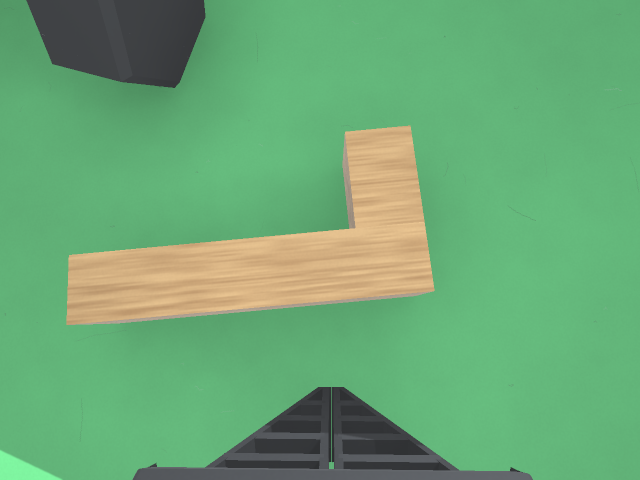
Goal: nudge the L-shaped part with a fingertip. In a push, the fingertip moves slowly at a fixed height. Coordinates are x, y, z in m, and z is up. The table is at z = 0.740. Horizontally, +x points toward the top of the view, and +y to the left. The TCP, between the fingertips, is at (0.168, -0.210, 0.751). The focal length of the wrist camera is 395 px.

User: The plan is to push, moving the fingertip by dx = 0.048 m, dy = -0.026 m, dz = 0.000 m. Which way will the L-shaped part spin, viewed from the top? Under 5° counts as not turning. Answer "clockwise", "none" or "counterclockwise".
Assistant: counterclockwise

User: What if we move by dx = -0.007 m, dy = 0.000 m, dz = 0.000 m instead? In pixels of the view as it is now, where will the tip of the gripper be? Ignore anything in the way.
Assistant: (331, 415)

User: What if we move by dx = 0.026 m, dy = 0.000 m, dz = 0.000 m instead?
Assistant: (330, 316)
